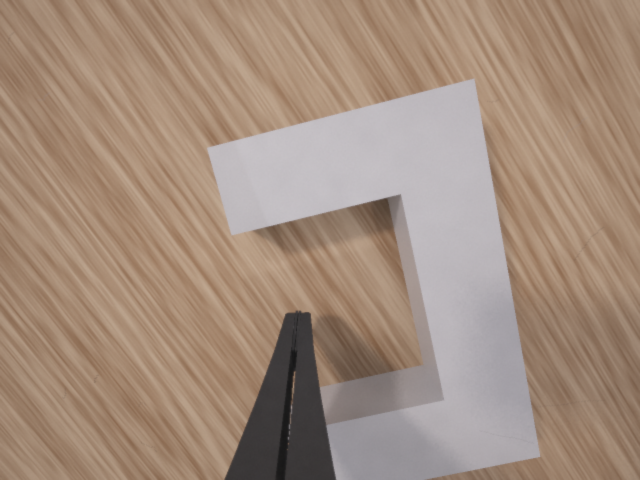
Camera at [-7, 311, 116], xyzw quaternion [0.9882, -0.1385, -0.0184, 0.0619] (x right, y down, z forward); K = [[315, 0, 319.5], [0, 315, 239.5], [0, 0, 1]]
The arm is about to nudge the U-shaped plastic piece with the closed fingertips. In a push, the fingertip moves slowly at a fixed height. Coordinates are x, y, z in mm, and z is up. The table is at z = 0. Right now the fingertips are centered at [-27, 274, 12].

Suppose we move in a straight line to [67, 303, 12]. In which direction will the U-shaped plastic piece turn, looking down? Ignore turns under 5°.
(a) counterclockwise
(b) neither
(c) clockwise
c

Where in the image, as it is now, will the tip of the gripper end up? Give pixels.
[557, 159]

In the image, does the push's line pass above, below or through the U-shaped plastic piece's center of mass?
Above it
